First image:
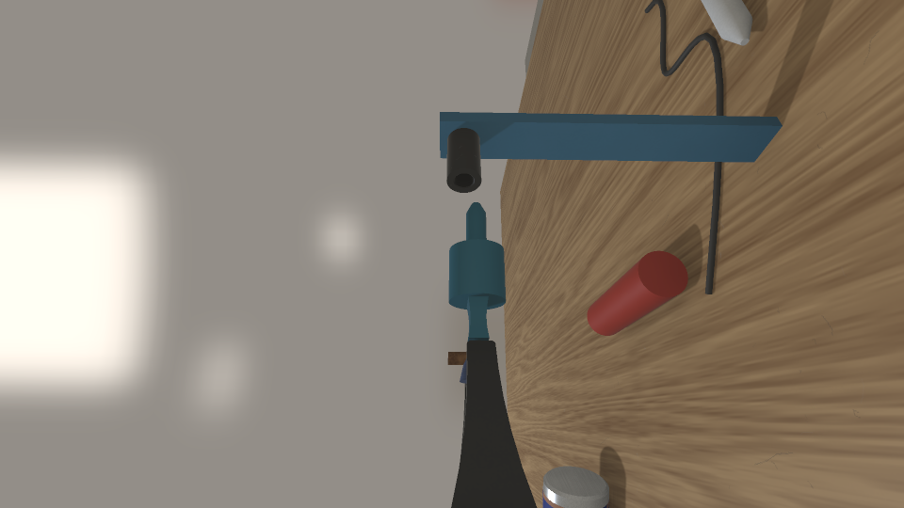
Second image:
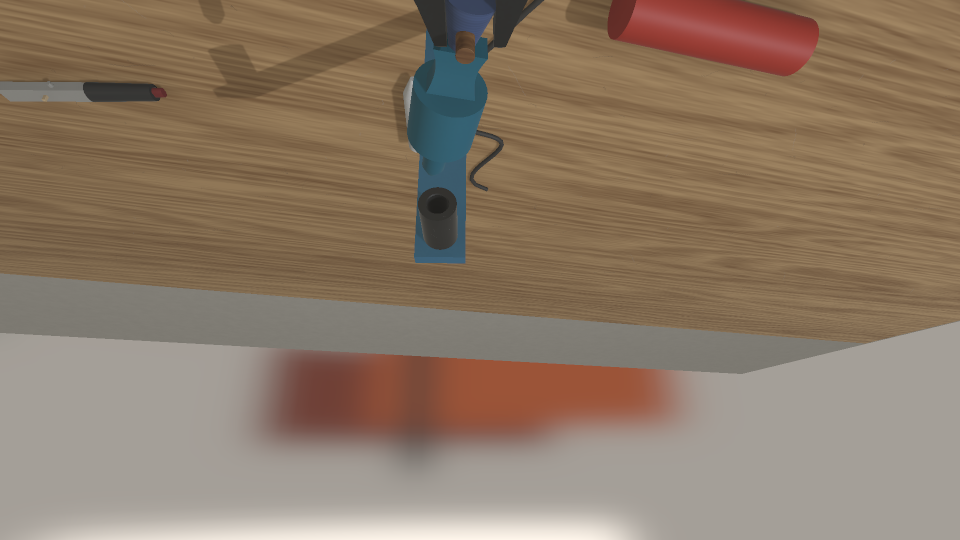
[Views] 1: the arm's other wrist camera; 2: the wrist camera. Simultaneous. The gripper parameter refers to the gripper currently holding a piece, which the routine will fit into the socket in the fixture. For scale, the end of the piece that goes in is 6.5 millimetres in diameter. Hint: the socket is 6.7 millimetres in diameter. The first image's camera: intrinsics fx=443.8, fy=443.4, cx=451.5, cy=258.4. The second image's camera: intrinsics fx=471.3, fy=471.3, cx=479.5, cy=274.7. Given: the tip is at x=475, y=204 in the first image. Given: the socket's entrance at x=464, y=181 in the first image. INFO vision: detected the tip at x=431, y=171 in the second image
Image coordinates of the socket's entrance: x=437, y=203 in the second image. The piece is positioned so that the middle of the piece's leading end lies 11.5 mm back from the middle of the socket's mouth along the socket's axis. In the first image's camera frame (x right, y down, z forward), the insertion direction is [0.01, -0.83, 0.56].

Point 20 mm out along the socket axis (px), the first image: x=464, y=226
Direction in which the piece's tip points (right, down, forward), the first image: [0.01, -0.92, 0.39]
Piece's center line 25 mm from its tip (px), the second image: x=445, y=112
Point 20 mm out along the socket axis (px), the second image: x=433, y=165
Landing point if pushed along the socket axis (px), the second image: x=434, y=193
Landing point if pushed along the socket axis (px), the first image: x=475, y=178
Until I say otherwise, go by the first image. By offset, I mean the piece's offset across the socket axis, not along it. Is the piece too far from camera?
No
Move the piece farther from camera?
Yes
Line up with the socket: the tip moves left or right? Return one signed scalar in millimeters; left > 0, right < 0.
3.8
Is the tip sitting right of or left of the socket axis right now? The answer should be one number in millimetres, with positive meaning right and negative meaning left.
3.8
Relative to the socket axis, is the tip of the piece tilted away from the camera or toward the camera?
Toward
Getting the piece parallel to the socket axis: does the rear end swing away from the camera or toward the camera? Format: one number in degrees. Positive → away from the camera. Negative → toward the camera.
-11
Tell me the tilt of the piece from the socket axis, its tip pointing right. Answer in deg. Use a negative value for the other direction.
1
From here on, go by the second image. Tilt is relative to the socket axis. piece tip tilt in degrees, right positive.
-11
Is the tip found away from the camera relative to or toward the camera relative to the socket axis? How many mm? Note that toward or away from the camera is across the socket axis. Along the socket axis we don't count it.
Away, 3.9 mm
